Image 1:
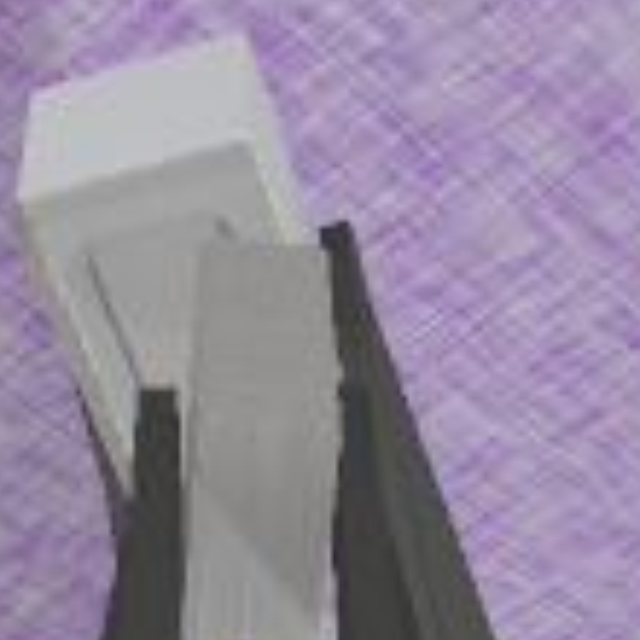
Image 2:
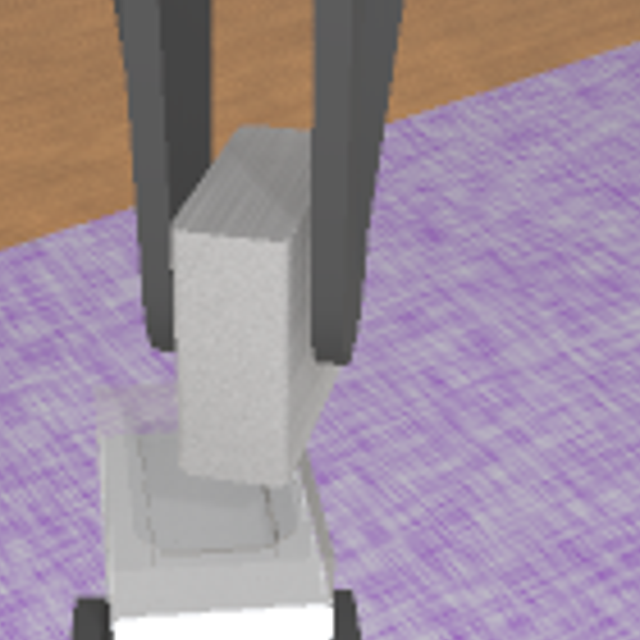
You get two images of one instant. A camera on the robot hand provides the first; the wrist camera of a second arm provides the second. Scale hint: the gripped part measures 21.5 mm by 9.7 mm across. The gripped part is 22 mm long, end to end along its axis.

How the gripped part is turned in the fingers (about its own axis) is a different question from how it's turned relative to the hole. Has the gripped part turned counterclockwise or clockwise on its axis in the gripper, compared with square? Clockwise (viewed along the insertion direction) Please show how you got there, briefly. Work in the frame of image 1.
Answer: Across its leading end, its midline runs from x=190, y=357 to x=316, y=363
Square in the fingers, that would run from x=190, y=362 to x=317, y=359
So it's rolled about 5° clockwise
Answer: Clockwise
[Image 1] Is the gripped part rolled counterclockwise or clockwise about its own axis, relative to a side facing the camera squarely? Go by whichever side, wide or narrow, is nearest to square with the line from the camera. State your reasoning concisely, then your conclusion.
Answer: Across its leading end, its midline runs from x=190, y=357 to x=316, y=363
Square to the camera, that would run from x=190, y=362 to x=317, y=359
So it's rolled about 5° clockwise
Answer: Clockwise
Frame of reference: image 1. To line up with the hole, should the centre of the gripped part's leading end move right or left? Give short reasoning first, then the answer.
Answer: Leading end at x=254, y=360, hole at x=193, y=361
Gap along the axis ≈ 4.0 mm
Pushed straight in, it lands at x=253, y=331
Its miss has a component of 60.1 px right
Scale that way ≈ 12.76 px/mm
Offset = 60.1 / 12.76 = 4.7 mm
Answer: Left
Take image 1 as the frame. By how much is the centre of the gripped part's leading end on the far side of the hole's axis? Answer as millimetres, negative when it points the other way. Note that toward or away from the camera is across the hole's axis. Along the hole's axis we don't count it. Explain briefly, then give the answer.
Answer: Image 1: leading end at x=254, y=360, hole at x=193, y=361
Image 2: leading end at x=263, y=416, hole at x=205, y=465
Let g be the gap along the axis, d the offset away from image 1's camera, and s the offset to the right in image 1
s ≈ 4.7 mm
In image 1 it looks -0.1 mm out along the axis: 0.56 g + 0.83 d - 0.02 s = -0.1
In image 2 it looks 4.3 mm out along the axis: 0.84 g - 0.52 d - 0.12 s = 4.3
Solving: g = 4.1 mm, d = -2.8 mm
Answer: -2.8
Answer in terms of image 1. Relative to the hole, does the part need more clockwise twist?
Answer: No.
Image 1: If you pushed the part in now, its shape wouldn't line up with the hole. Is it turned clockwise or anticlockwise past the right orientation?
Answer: It's turned clockwise past it.
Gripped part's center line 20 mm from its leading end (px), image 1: x=258, y=523
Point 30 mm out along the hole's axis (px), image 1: x=190, y=608
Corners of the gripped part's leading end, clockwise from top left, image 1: x=198, y=238, x=329, y=245, x=305, y=474, x=183, y=469
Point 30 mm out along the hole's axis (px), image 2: x=198, y=146
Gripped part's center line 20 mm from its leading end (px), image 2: x=262, y=207
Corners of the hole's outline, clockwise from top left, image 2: x=137, y=405, x=251, y=398, x=281, y=533, x=154, y=541
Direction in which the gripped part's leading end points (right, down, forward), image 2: [0.01, 0.80, 0.60]
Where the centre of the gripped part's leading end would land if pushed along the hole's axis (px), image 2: x=263, y=455
